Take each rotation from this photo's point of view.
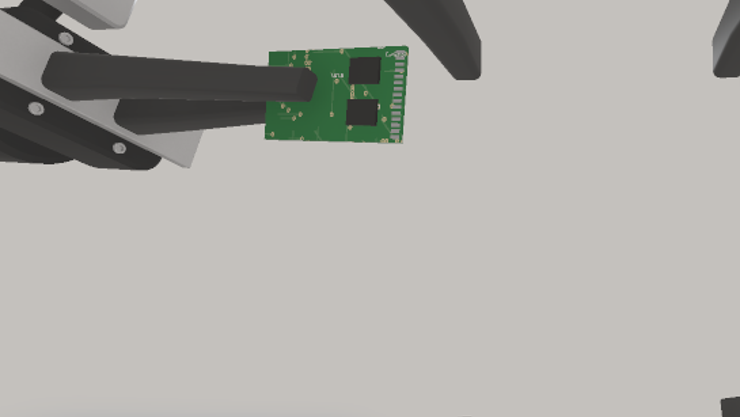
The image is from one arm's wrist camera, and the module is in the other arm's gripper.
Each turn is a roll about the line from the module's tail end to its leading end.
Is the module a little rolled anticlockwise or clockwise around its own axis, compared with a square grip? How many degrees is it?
Anticlockwise, 18°
